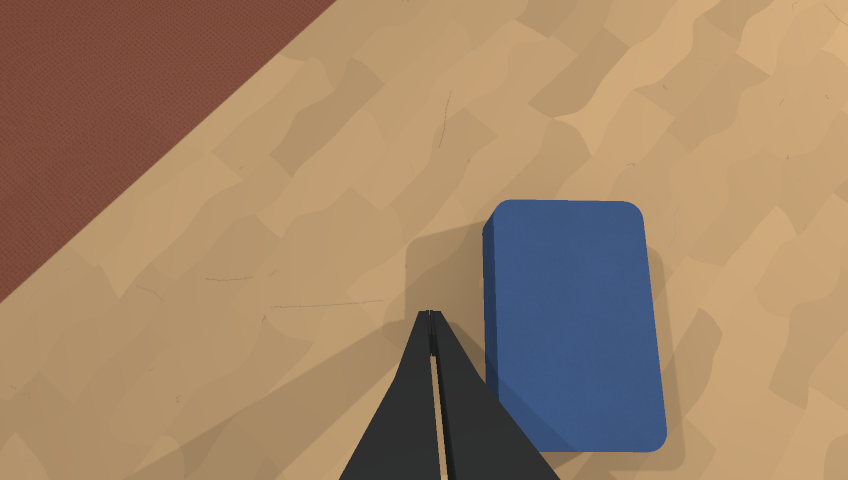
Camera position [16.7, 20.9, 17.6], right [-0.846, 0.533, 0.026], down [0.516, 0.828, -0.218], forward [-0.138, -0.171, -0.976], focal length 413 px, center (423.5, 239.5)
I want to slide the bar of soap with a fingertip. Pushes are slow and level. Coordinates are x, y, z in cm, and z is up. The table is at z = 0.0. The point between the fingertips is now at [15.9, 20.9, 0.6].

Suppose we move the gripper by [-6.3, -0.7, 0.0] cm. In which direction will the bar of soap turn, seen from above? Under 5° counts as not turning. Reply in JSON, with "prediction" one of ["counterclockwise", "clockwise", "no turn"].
{"prediction": "clockwise"}
